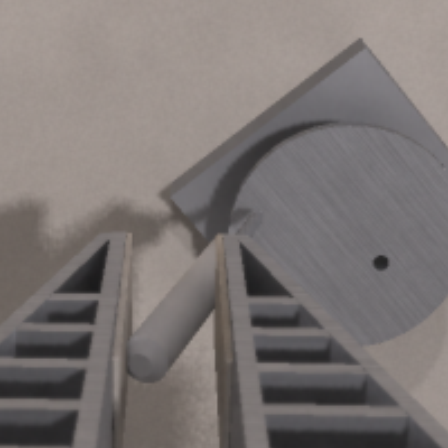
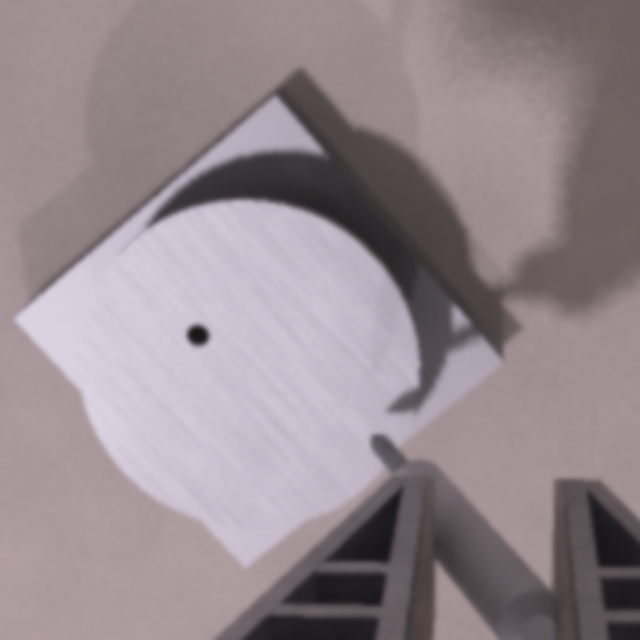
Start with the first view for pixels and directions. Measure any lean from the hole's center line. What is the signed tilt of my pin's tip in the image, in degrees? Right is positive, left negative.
17°

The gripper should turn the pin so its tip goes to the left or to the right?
So the tip goes to the left.

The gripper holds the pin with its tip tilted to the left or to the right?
The tip is tilted to the right.

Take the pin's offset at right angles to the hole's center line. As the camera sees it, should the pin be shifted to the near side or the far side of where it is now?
the far side

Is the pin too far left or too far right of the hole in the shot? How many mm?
Left, 19 mm

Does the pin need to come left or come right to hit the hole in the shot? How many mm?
Right, 19 mm

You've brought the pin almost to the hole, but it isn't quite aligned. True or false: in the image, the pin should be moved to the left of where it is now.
False
